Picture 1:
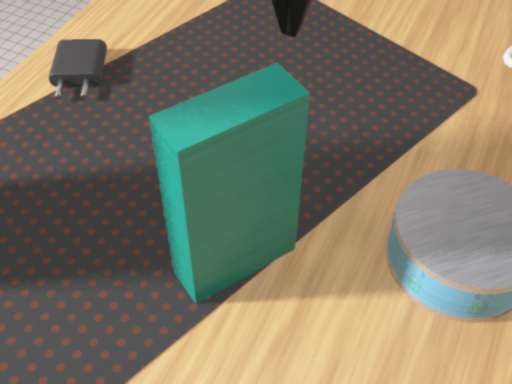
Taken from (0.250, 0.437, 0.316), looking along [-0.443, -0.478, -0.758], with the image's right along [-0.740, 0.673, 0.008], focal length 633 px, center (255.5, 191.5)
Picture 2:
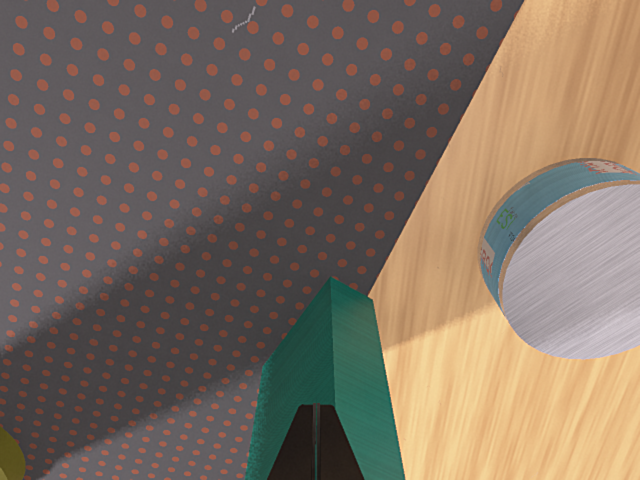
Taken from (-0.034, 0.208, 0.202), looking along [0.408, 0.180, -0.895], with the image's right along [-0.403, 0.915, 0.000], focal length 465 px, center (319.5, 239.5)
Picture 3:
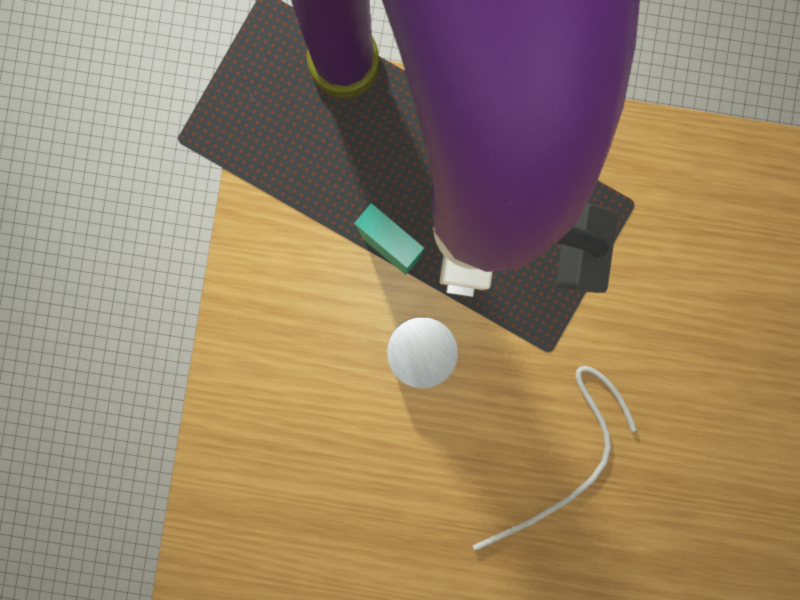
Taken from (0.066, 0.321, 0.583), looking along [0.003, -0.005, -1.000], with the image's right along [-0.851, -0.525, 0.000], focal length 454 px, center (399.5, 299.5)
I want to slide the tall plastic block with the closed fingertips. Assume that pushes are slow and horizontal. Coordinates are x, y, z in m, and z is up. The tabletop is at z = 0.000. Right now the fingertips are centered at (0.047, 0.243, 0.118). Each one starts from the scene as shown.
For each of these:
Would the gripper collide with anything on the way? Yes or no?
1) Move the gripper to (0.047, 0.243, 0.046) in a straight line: No
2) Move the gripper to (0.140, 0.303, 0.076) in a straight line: Yes
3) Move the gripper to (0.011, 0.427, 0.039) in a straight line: No
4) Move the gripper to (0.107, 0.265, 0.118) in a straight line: Yes
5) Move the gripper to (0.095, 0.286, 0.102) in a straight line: Yes
